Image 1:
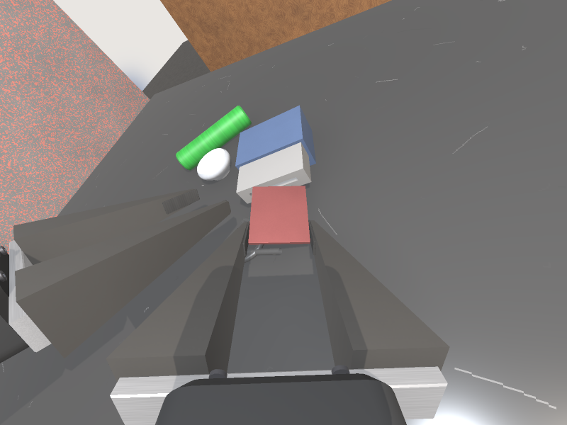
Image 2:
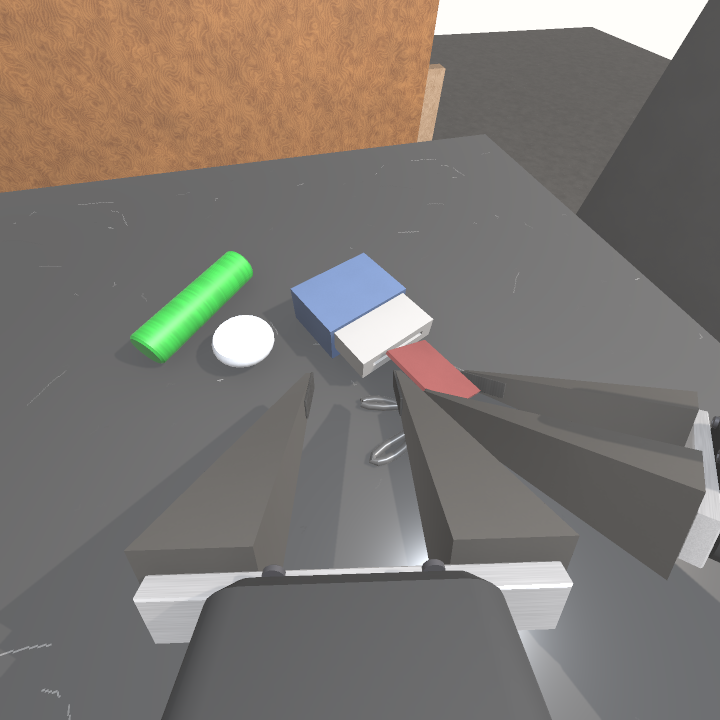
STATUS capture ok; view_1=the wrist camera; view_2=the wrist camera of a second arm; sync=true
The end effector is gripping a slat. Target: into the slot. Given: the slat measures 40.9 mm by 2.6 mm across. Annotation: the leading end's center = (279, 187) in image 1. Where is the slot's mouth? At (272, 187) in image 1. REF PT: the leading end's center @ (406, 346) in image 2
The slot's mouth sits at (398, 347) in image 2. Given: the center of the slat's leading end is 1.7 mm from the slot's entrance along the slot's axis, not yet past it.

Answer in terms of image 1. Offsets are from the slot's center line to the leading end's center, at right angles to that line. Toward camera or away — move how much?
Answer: 2.0 mm away from the camera.
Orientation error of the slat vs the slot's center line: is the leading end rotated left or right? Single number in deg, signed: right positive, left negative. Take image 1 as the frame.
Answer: 0
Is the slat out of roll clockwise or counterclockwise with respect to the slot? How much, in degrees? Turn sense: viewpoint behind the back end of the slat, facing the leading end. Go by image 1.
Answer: clockwise, 26 deg
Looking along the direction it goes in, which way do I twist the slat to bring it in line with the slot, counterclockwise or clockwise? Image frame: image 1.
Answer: Twist it 26° counterclockwise.
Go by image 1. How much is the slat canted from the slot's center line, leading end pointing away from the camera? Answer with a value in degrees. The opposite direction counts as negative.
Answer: 0
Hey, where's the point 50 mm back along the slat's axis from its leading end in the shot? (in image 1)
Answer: (279, 243)
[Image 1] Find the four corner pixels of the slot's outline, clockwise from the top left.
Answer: (249, 193), (296, 177), (298, 180), (251, 196)
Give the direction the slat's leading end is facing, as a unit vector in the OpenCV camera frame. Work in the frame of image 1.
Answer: [-0.01, -0.80, 0.59]
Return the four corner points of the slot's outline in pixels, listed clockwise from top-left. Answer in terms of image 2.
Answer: (373, 362), (422, 330), (421, 334), (373, 366)
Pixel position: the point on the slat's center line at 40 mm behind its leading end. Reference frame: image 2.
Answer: (451, 389)
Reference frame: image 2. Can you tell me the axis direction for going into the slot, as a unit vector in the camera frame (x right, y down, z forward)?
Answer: [-0.62, -0.66, 0.42]
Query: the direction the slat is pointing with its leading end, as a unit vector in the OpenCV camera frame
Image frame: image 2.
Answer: [-0.62, -0.66, 0.42]
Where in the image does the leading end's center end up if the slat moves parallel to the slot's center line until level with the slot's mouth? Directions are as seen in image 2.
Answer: (404, 344)
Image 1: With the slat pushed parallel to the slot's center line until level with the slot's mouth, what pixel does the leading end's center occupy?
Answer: (279, 185)
